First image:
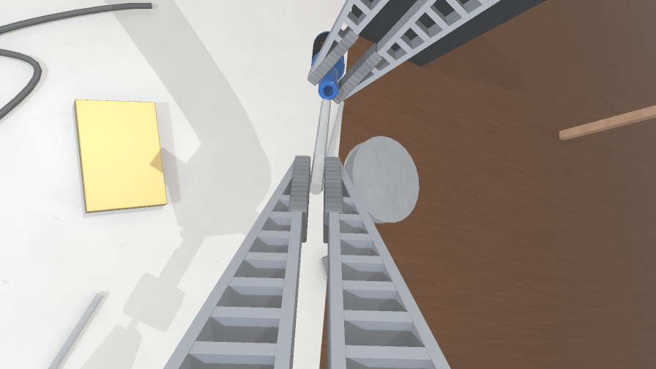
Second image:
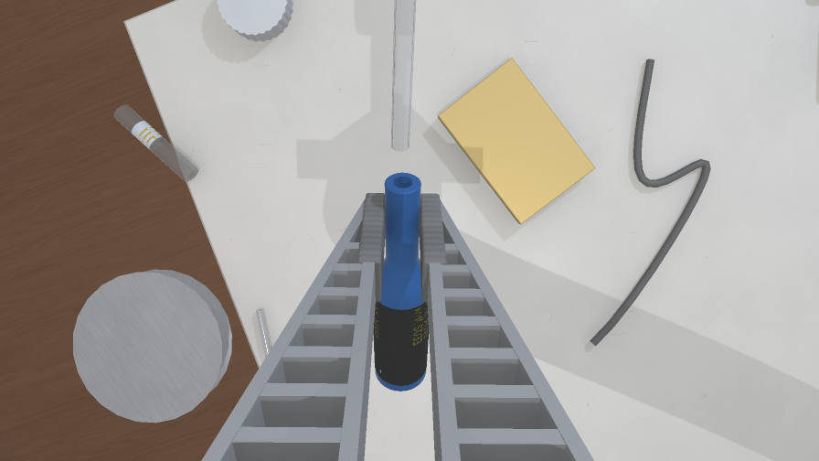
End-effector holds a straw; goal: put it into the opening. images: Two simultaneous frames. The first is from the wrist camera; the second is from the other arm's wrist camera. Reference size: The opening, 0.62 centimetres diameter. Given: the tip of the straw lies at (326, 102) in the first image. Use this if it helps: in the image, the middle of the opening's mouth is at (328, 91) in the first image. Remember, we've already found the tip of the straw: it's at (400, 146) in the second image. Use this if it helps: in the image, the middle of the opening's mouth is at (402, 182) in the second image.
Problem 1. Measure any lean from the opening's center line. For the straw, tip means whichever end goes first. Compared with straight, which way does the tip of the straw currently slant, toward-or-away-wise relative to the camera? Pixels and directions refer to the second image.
Toward the camera
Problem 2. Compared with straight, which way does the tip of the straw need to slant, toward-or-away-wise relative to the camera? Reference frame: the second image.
Away from the camera
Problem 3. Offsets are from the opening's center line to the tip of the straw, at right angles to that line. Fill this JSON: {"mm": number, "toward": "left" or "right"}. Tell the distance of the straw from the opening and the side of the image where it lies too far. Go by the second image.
{"mm": 0.9, "toward": "left"}
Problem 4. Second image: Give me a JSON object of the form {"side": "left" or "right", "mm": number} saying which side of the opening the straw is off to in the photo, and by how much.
{"side": "left", "mm": 0.9}
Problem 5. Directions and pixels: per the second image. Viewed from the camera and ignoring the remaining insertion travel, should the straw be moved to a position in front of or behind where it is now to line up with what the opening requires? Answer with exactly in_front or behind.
in_front
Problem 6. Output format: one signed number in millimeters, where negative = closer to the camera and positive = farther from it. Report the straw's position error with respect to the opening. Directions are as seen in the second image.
2.9
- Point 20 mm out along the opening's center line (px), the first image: (328, 104)
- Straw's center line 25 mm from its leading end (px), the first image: (323, 122)
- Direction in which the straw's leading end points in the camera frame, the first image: [0.04, -0.55, 0.83]
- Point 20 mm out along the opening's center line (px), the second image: (403, 123)
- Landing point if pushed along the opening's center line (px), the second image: (399, 176)
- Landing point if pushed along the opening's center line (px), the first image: (326, 95)
